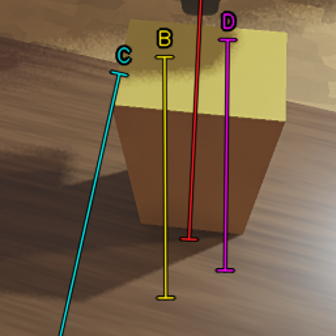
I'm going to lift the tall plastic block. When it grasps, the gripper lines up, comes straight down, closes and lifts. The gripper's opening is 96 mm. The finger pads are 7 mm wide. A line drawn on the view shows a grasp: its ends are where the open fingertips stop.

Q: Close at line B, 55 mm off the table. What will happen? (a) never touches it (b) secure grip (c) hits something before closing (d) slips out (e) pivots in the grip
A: b
